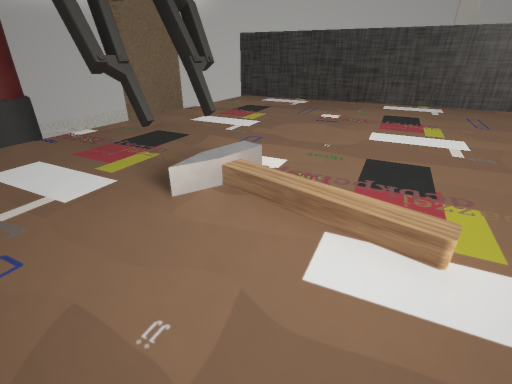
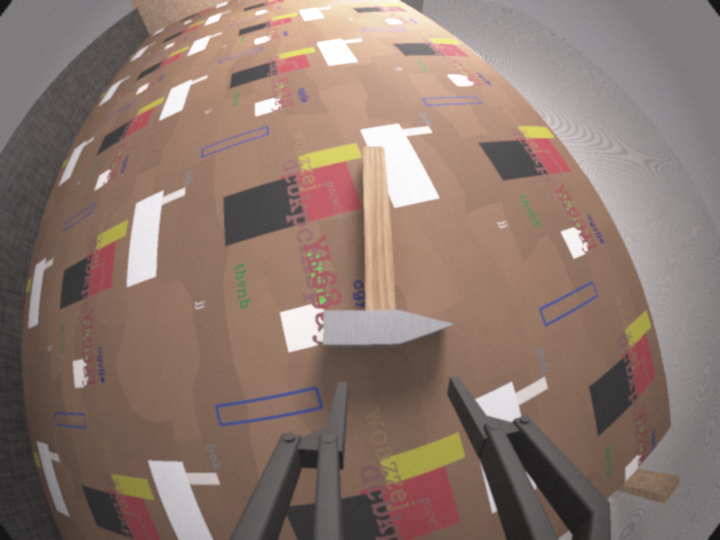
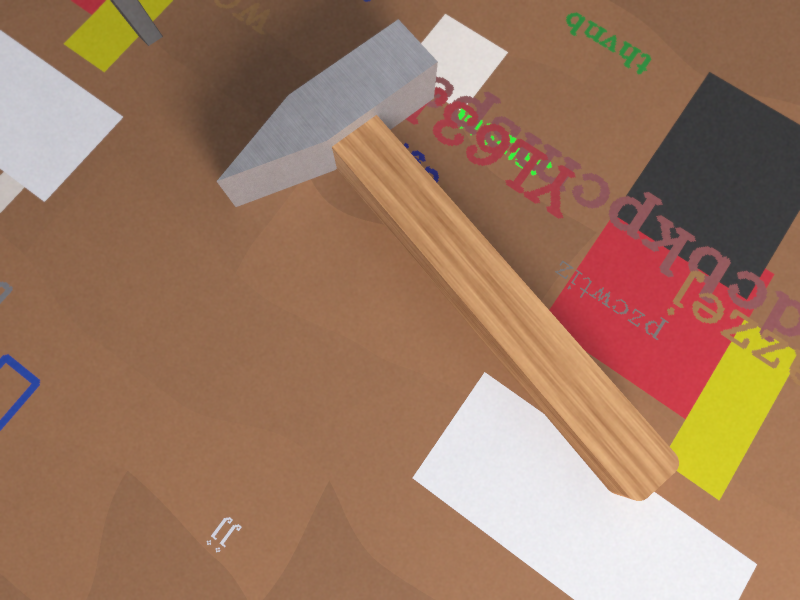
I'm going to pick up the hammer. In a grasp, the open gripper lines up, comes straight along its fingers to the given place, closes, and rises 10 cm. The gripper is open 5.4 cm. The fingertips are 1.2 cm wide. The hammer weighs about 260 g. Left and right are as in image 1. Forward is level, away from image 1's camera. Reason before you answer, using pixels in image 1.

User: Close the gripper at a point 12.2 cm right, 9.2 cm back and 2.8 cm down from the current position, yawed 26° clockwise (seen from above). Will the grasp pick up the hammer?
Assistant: Open fingertips: [328, 211] and [405, 194]
Their height above the table: 1.5 cm
Way in: clear.
The fingers overlap it by 0.4 cm from their tips.
They meet a corner or a slope.
That's too steep for friction to hold.
Answer: No.
